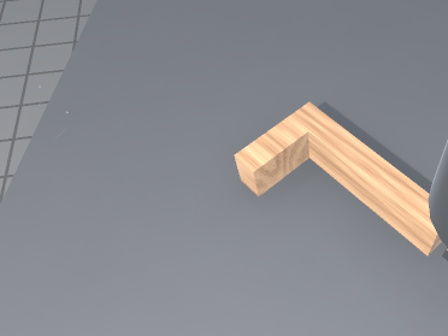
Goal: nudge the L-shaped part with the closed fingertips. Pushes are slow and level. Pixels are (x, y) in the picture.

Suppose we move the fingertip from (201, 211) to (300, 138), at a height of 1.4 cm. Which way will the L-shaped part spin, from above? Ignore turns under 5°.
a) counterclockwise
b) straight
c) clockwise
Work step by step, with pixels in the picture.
In the picture, it goes mostly right.
The center of mass is at (340, 170).
The push's line passes above the center of mass.
Pushing right, above the center of mass, turns it clockwise.
Answer: c
